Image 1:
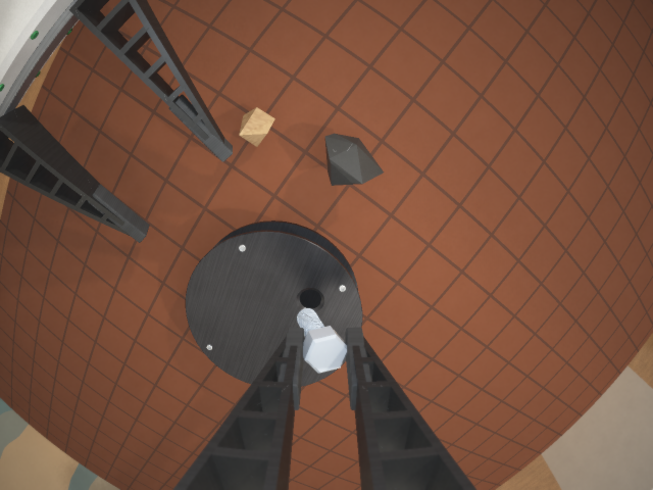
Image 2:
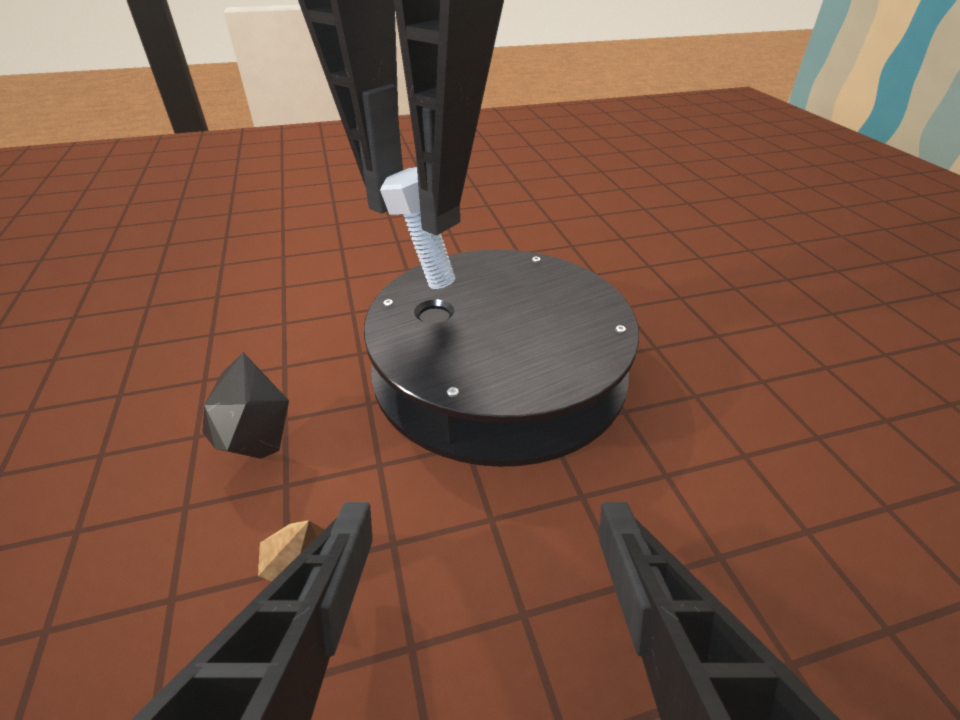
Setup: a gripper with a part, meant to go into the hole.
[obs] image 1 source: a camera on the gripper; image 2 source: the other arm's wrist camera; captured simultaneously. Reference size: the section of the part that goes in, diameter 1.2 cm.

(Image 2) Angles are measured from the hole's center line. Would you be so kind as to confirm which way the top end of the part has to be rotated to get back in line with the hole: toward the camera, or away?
Toward

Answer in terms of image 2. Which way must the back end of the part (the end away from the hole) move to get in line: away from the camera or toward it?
Toward it

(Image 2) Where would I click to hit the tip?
[442, 282]

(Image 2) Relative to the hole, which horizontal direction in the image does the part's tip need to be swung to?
Left

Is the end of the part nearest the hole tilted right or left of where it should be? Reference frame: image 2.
right

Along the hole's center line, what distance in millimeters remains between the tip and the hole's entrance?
13.0 mm

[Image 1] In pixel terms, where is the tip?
[306, 317]

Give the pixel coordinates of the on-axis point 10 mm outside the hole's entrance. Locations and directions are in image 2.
[432, 291]

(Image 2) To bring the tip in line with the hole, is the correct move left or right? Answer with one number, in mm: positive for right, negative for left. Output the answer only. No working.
-4.2

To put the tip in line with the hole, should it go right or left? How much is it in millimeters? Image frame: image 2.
Left, 4.2 mm

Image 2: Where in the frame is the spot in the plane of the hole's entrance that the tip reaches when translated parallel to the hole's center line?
[443, 307]

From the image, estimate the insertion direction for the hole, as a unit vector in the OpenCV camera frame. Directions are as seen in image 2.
[0.00, 0.75, 0.66]

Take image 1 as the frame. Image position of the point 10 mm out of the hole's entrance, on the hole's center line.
[309, 308]

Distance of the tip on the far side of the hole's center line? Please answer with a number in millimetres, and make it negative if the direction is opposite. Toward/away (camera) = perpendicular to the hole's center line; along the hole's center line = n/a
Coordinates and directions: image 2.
2.0

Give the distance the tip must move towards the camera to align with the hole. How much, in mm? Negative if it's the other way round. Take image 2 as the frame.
2.0

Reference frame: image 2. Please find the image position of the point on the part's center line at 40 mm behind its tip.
[410, 190]

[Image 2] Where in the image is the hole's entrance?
[434, 311]

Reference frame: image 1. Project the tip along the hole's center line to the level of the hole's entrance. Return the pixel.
[307, 306]

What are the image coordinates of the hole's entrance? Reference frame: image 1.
[310, 300]
